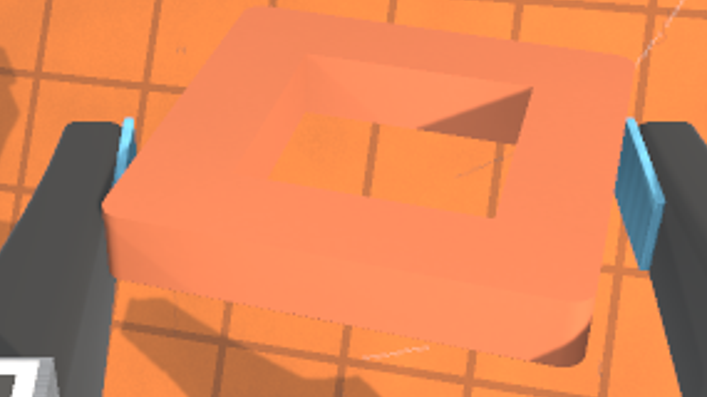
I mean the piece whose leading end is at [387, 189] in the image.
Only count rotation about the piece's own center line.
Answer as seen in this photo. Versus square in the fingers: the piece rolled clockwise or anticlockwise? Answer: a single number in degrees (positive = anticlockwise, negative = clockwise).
-17
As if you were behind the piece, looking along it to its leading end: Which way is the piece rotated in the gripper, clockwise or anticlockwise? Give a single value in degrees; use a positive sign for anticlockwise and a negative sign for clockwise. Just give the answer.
-17
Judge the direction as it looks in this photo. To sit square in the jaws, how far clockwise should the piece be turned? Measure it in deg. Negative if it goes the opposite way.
-17
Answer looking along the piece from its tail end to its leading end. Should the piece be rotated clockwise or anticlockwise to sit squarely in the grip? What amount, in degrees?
17° anticlockwise
